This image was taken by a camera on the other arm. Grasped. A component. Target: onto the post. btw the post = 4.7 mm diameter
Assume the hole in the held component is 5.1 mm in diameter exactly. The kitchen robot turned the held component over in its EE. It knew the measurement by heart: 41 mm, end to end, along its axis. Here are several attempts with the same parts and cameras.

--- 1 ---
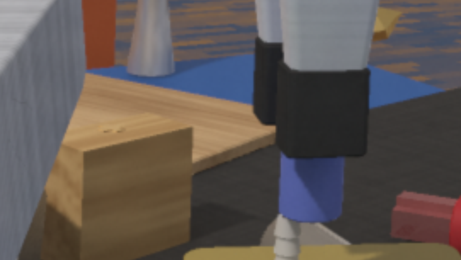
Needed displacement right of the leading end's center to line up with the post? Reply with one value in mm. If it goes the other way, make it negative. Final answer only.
-4

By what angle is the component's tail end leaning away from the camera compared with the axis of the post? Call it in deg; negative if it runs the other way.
0
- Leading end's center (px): [310, 212]
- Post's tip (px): [288, 216]

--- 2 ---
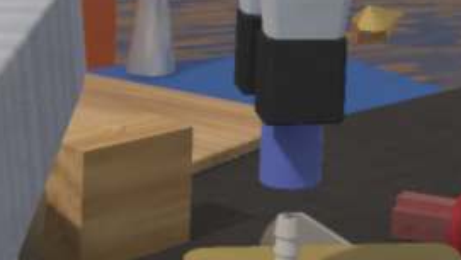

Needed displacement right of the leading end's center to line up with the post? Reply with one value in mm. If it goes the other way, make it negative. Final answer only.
0

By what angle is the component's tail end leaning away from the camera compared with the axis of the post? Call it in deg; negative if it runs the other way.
0
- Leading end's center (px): [290, 181]
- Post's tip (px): [288, 216]

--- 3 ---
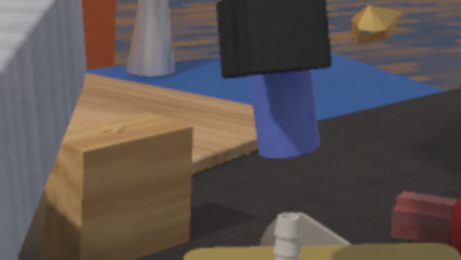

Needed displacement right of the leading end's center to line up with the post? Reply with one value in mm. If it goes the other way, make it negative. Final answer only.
0

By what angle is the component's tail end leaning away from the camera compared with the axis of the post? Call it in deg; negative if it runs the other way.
0
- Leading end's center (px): [289, 149]
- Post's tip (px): [288, 216]

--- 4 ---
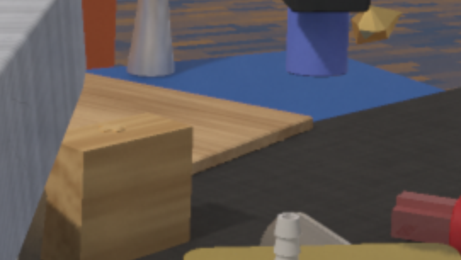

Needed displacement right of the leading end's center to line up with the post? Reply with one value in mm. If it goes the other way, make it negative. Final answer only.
-4

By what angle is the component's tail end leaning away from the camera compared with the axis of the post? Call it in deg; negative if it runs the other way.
4
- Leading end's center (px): [316, 72]
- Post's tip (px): [288, 216]

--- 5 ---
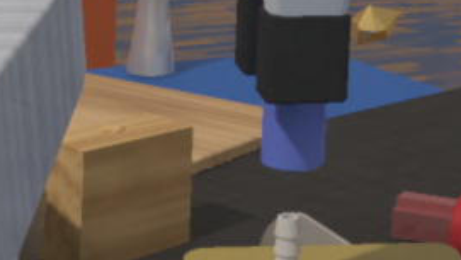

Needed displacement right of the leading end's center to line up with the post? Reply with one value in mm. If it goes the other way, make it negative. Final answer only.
0

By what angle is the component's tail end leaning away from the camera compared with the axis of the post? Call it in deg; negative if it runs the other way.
0
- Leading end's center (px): [292, 162]
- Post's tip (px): [288, 216]

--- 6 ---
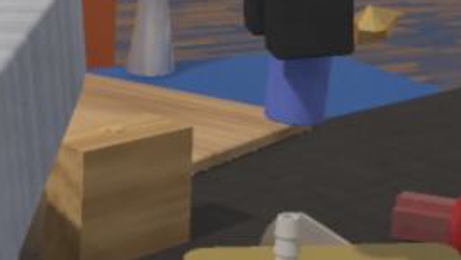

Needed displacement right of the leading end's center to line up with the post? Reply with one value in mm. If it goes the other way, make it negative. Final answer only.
0

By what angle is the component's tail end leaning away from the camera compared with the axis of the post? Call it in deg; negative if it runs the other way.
0
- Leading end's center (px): [294, 118]
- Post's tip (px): [288, 216]

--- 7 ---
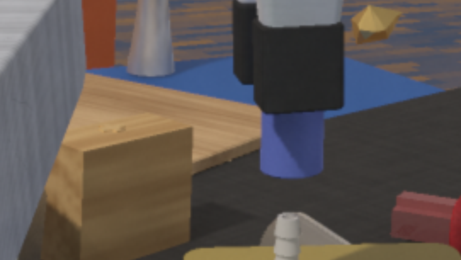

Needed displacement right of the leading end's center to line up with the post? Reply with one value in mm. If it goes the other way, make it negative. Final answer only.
0

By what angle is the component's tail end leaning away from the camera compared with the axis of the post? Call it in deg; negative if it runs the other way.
0
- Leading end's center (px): [291, 170]
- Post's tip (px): [288, 216]

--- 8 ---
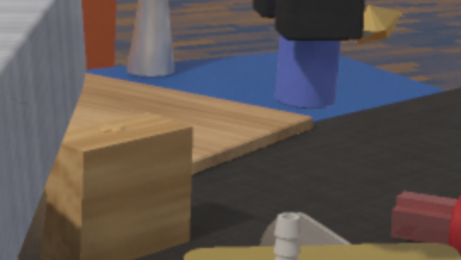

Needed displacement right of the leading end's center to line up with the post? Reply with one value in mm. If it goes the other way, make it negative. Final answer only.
-2

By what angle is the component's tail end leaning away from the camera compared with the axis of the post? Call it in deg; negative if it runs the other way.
-2
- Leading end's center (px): [305, 100]
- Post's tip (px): [288, 216]
